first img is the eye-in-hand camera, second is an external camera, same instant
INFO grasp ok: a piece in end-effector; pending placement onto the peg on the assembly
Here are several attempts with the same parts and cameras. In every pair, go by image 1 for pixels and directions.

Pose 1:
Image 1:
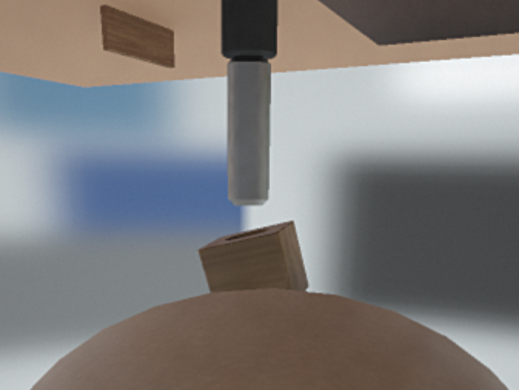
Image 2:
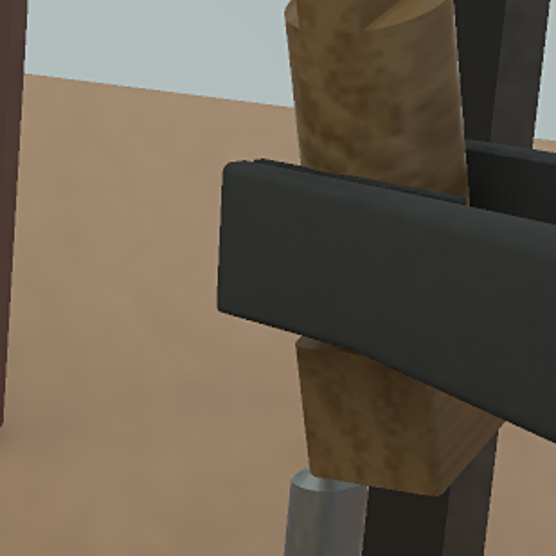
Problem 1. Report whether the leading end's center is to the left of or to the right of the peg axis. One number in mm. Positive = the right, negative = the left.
0

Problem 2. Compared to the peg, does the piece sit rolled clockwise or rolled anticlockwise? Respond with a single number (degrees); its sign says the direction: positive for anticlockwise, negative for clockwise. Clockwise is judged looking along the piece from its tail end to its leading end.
16

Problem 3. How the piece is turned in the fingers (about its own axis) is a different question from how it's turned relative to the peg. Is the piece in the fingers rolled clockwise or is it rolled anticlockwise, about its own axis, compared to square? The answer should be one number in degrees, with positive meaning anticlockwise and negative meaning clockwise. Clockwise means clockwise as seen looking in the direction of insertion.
16

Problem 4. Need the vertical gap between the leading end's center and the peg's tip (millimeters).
7

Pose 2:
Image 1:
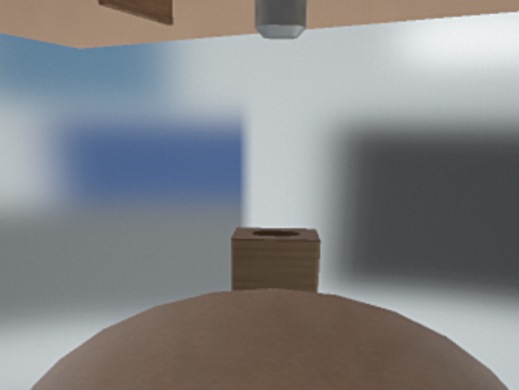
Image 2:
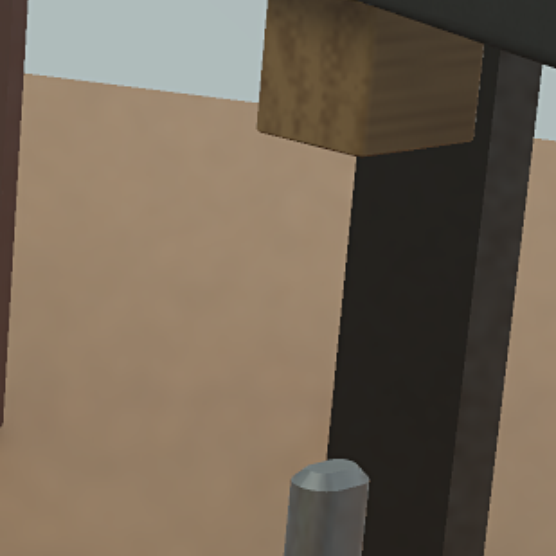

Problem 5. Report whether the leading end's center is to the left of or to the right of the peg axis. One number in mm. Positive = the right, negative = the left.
0

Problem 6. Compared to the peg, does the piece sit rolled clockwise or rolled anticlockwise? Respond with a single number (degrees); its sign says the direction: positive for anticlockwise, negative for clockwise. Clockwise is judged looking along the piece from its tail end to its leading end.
0

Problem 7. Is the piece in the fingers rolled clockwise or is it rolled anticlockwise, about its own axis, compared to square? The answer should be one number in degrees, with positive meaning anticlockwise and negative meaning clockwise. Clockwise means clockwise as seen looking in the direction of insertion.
0

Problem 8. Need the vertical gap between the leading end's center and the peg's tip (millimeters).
48

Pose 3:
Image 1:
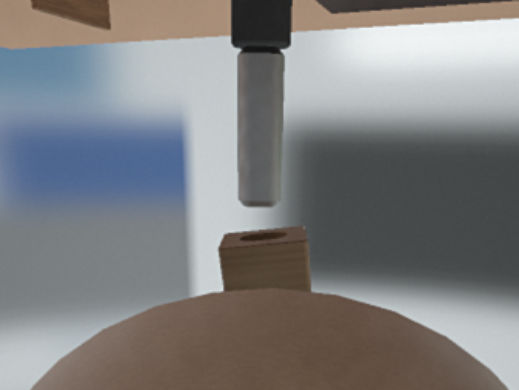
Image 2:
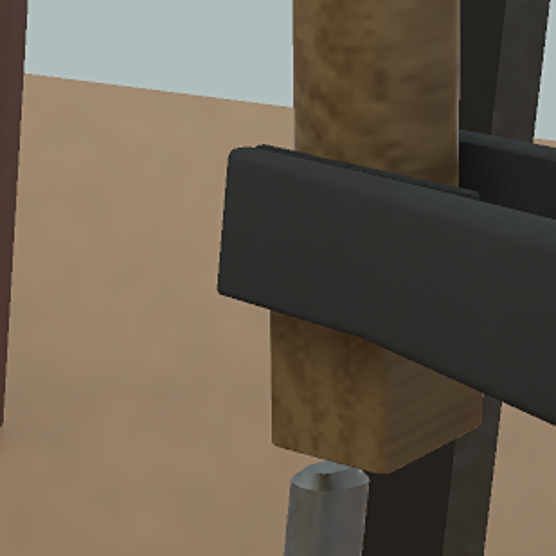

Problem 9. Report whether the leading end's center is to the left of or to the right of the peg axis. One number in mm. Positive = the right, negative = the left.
1

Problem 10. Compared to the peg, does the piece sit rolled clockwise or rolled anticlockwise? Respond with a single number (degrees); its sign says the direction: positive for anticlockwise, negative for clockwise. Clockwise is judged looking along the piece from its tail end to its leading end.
6

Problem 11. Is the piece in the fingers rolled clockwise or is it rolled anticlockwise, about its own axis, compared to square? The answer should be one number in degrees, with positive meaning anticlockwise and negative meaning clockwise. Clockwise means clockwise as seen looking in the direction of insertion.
0

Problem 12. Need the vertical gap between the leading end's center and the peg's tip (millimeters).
7

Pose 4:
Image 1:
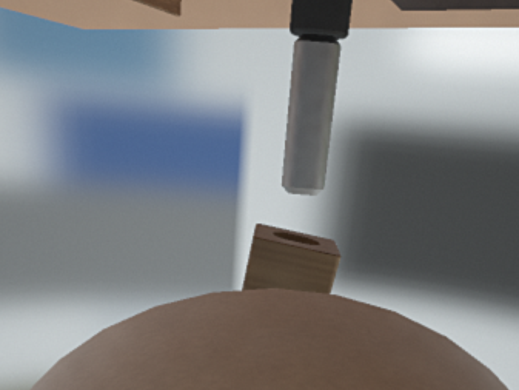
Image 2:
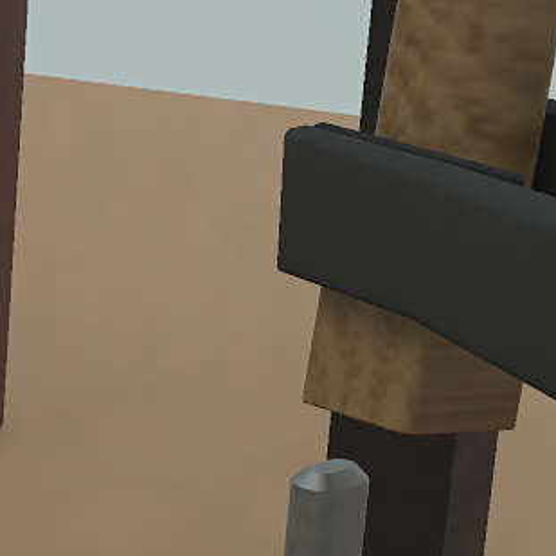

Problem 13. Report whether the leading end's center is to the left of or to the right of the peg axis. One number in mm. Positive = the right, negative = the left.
0

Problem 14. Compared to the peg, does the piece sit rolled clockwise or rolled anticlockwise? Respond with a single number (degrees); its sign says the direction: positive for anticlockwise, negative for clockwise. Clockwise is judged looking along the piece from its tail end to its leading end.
0

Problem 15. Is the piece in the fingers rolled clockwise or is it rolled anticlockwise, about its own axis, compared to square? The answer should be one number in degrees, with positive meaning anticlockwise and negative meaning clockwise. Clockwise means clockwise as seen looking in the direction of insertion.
0

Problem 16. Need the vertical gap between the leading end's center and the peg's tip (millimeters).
11

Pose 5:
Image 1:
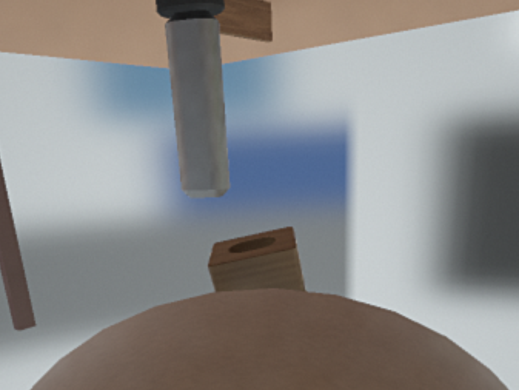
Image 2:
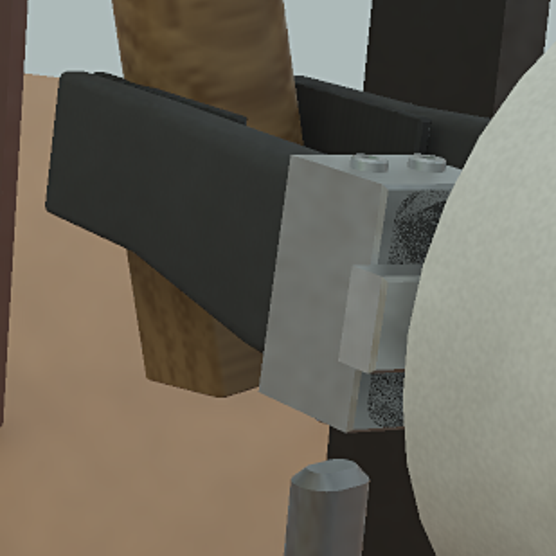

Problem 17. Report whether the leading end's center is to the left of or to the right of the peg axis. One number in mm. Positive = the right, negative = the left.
11

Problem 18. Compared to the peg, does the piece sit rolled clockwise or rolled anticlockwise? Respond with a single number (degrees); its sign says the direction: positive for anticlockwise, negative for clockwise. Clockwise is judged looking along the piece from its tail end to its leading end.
-11

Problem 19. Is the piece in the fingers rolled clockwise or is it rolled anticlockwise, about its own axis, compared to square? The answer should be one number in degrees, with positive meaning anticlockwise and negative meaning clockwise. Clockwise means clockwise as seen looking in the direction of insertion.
-1

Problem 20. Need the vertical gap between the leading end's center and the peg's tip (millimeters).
14
